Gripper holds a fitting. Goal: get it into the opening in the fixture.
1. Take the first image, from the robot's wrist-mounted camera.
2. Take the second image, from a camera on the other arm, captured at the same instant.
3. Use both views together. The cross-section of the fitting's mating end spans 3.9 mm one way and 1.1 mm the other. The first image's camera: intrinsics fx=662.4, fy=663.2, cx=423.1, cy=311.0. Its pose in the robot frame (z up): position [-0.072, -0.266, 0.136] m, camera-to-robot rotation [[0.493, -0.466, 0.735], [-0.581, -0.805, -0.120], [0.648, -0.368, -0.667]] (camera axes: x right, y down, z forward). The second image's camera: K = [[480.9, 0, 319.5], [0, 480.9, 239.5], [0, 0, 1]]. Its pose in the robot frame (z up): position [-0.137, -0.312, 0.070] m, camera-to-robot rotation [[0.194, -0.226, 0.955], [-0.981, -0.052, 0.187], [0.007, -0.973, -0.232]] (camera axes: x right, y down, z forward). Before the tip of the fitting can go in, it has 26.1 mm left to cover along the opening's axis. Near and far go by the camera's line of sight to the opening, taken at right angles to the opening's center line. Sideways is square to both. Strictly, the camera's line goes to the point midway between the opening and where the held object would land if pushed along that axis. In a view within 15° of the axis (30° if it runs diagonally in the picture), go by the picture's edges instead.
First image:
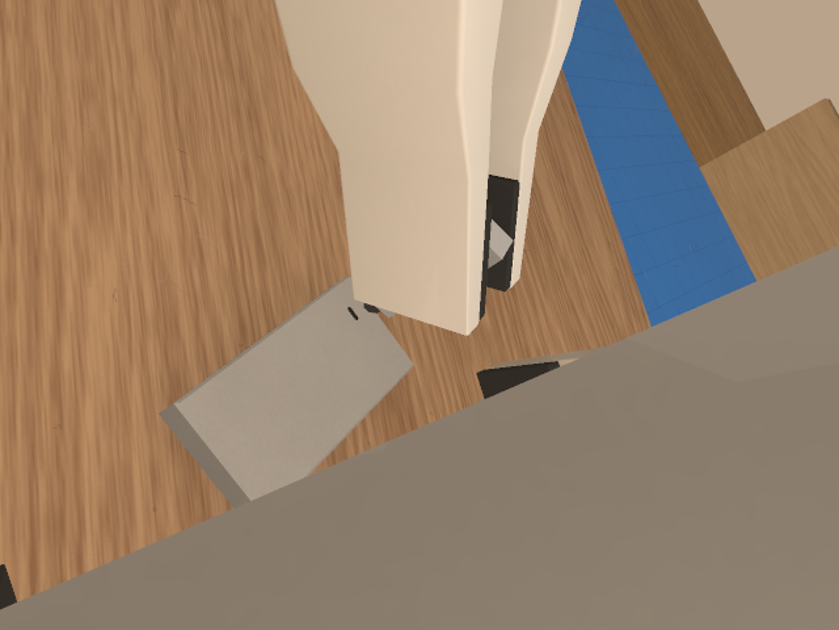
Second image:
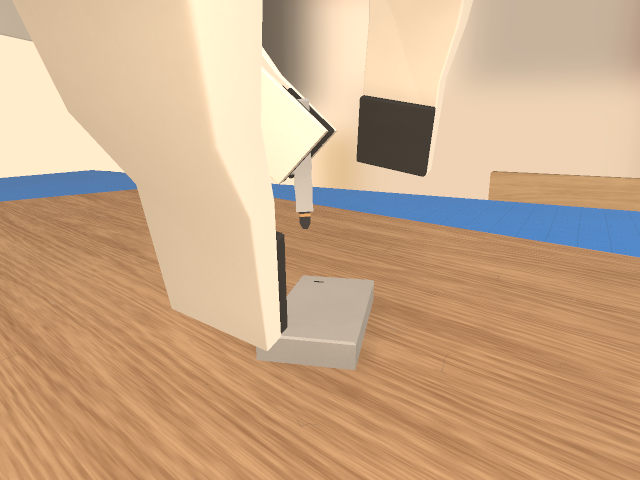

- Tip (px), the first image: [366, 309]
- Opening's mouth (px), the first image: [352, 313]
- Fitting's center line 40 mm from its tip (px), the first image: [479, 246]
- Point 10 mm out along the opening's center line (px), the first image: [375, 298]
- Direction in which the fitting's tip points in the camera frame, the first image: [-0.53, 0.25, 0.81]
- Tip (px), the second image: [305, 228]
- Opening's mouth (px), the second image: [318, 281]
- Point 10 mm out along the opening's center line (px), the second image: [319, 257]
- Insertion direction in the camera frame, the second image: [-0.01, 0.97, 0.23]
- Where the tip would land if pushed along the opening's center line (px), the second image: [305, 298]
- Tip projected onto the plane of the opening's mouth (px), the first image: [302, 349]
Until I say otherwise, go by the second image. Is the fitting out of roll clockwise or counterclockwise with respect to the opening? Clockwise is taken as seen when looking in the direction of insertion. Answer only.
Counterclockwise
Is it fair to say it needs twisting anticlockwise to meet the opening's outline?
No
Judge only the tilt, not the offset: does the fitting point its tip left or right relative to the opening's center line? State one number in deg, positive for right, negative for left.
2
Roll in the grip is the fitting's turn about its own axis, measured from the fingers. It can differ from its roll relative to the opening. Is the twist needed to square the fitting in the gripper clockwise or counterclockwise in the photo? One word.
clockwise
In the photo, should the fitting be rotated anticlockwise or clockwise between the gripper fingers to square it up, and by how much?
It should be rotated 15° clockwise between the fingers.
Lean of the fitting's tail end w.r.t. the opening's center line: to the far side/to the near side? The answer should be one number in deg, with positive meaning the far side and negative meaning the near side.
-12
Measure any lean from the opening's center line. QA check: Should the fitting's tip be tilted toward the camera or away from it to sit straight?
The tip should be tilted 12° toward the camera.
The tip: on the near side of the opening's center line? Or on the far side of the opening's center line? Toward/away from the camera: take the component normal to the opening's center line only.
Near side
